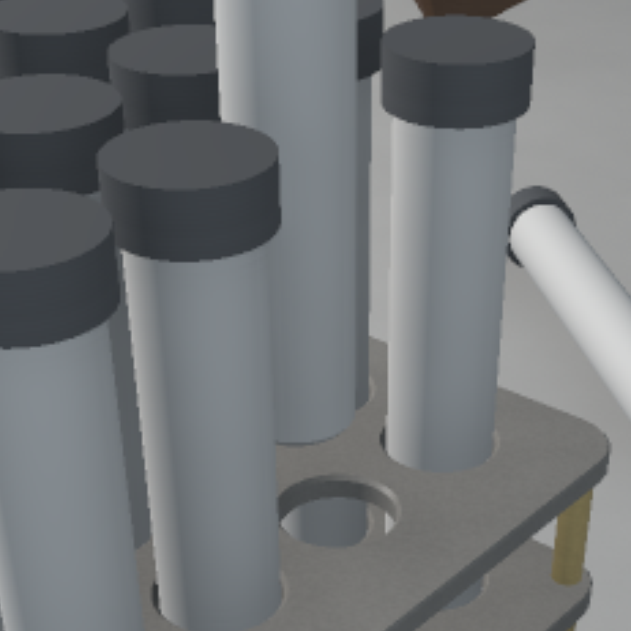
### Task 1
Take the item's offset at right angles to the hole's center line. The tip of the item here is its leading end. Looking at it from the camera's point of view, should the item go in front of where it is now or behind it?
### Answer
front
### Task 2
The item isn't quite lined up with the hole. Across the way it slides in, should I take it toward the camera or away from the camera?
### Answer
toward
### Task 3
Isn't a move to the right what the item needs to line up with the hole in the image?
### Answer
Yes
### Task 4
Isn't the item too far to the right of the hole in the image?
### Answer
No
